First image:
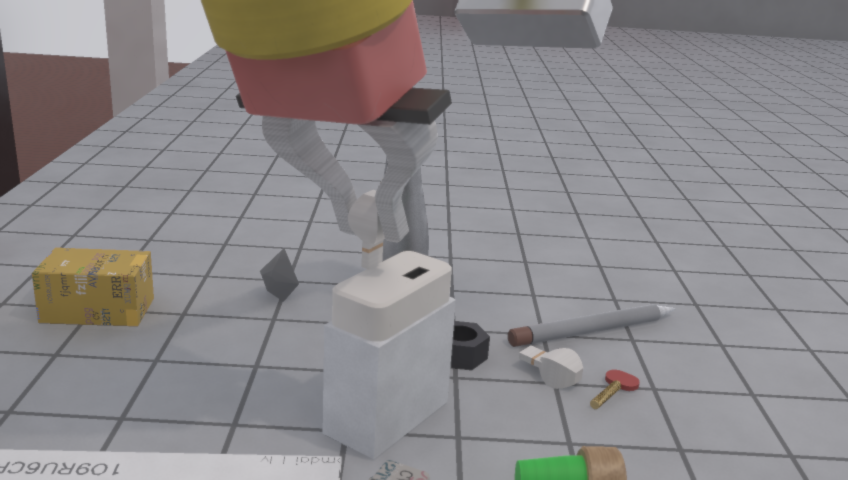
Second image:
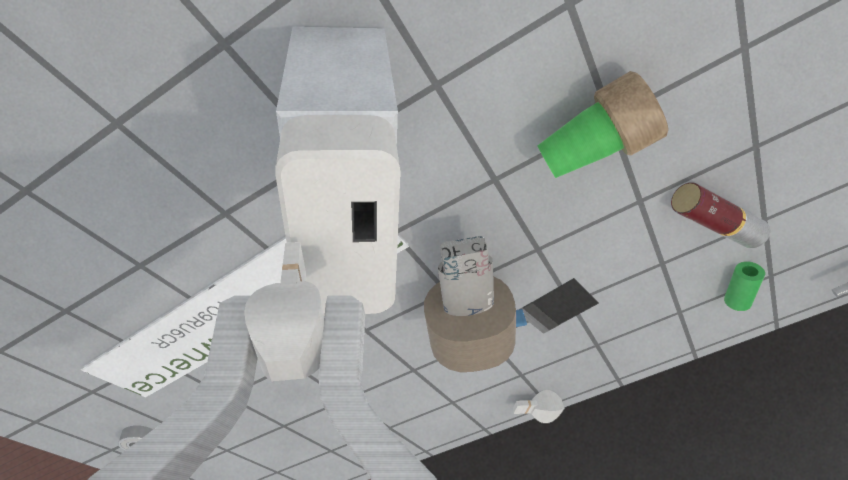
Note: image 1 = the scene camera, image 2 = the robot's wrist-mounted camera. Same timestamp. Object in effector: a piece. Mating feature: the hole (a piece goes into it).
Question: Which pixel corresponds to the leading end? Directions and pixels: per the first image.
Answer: [371, 264]
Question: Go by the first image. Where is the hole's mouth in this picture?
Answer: [416, 272]
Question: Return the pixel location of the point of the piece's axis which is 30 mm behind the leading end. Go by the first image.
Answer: [374, 197]
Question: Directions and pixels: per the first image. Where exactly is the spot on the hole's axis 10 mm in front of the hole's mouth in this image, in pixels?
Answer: [417, 251]
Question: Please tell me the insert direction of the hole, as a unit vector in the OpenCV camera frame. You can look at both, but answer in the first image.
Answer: [-0.06, 0.92, 0.38]
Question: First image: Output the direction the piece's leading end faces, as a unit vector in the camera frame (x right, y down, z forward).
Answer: [-0.06, 0.92, 0.38]
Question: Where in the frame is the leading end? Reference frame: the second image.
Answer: [296, 257]
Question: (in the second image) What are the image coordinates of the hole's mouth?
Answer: [364, 222]
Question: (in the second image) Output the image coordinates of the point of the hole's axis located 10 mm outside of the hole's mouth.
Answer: [365, 251]
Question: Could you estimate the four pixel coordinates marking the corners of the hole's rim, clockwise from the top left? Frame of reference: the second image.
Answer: [353, 203], [374, 202], [374, 240], [354, 240]
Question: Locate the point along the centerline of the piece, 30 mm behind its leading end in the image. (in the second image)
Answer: [286, 362]
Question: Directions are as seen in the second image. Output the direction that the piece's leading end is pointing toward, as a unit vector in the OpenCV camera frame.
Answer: [-0.11, -0.68, 0.72]
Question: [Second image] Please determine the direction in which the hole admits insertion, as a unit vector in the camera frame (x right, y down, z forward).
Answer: [-0.11, -0.68, 0.72]
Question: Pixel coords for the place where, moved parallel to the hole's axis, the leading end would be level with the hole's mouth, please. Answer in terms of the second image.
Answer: [296, 252]
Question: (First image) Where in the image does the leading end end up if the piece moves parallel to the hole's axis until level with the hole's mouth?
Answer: [371, 268]
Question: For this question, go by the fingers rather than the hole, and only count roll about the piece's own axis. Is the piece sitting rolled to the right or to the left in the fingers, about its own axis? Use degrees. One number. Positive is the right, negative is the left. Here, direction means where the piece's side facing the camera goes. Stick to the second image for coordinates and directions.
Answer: 1
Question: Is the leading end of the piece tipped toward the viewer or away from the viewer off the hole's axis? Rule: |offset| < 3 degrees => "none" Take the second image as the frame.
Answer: none
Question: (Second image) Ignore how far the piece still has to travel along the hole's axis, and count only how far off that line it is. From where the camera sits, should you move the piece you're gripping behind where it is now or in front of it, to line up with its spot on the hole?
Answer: In front
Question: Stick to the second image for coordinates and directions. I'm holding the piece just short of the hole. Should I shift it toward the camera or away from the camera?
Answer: I should shift it toward the camera.
